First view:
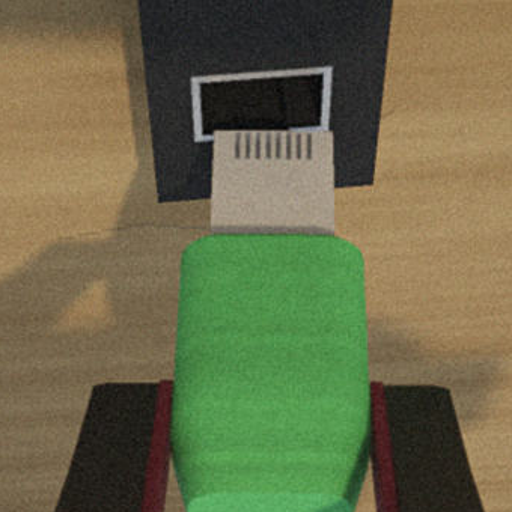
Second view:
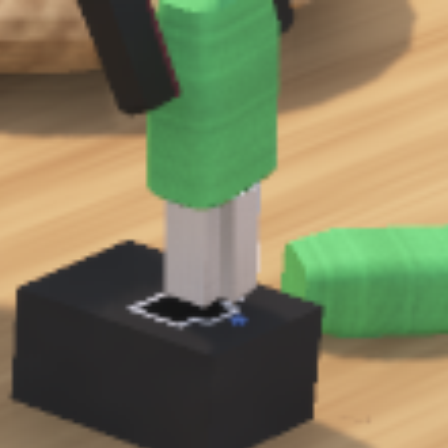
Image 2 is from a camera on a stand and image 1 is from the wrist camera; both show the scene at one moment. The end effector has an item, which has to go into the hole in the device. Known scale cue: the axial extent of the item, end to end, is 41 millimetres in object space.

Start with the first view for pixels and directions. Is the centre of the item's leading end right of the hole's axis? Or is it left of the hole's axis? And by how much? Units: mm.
right, 0.4 mm
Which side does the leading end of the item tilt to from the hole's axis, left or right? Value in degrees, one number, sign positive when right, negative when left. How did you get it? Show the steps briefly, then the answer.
Leading end at (273, 152)
30 mm back along its center line: (271, 404)
If it were straight, that would be at (313, 402)
The difference has a component of 41.9 px left
At about 11.37 px/mm, that's 41.9 / 11.37 = 3.7 mm
Its rear end leans asin(3.7 / 30) = 7° that way, so its leading end points right
So: +7
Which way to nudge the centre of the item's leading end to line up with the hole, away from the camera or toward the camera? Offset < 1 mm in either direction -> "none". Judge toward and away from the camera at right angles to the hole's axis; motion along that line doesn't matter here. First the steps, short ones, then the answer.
The first view: leading end at (273, 152), hole at (261, 104)
The second view: leading end at (211, 284), hole at (185, 303)
Let g be the gap along the axis, d the offset away from the first view's camera, and s the offset to the right in the first view
s ≈ 0.4 mm
In the first view it looks 4.8 mm out along the axis: 0.7 g + 0.71 d = 4.8
In the second view it looks 2.7 mm out along the axis: 0.93 g - 0.19 d + 0.33 s = 2.7
Solving: g = 3.4 mm, d = 3.4 mm
So: toward
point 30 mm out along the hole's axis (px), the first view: (300, 349)
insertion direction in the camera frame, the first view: [-0.12, -0.83, 0.55]
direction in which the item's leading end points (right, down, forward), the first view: [0.01, -0.84, 0.55]
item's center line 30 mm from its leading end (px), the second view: (212, 71)
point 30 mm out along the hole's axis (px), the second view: (202, 83)
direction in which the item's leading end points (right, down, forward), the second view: [0.07, 0.78, 0.62]
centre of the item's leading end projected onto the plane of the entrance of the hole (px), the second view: (209, 309)
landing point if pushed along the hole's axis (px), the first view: (269, 128)
